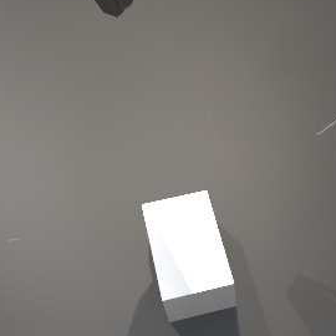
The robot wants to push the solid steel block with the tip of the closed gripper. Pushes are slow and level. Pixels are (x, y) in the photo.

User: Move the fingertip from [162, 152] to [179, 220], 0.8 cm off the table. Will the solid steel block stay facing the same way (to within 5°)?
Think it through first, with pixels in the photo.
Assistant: In the photo, it goes mostly down.
The center of mass is at [188, 254].
The push's line passes through the center of mass.
Pushing down, through the center of mass, slides it with almost no turn.
Answer: Yes
